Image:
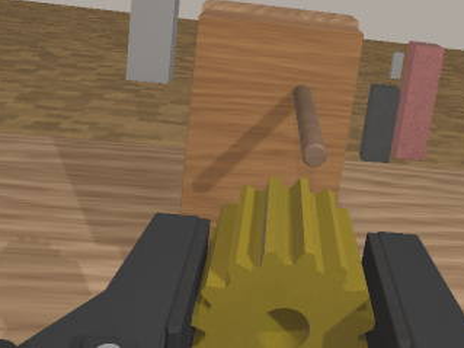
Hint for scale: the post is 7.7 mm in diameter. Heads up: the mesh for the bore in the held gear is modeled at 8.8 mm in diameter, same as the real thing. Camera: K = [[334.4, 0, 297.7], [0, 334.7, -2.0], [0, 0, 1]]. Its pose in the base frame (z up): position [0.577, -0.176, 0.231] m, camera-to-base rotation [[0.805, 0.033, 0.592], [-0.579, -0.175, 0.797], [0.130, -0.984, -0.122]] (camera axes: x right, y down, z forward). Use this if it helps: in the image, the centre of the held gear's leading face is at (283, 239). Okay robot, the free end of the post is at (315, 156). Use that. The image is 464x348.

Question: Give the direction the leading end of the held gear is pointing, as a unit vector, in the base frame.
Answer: [0.55, 0.84, 0.05]
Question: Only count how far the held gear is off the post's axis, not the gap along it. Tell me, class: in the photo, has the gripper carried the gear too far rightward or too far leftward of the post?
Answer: It has carried it too far leftward.
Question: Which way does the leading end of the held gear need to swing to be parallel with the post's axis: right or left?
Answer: Left
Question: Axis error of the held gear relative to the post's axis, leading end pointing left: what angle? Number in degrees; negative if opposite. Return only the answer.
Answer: -2
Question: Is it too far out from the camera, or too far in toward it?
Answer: Too far in toward the camera, 2.7 mm.
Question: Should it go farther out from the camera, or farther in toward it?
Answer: Farther out from the camera, 2.7 mm.
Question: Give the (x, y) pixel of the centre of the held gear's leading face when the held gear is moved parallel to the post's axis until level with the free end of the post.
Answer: (280, 153)
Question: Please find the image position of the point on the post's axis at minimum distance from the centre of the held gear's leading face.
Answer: (332, 242)
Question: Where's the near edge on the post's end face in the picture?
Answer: (314, 147)
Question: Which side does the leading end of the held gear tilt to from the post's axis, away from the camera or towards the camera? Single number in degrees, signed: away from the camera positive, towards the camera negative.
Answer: -2
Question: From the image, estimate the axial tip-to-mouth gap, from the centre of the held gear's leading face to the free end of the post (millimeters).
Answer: 30.7
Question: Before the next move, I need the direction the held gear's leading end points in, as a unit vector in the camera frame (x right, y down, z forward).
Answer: [-0.04, -0.17, 0.98]
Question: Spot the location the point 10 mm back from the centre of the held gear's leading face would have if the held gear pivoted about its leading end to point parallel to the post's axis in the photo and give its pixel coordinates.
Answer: (285, 285)
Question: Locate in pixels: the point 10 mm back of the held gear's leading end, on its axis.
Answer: (283, 288)
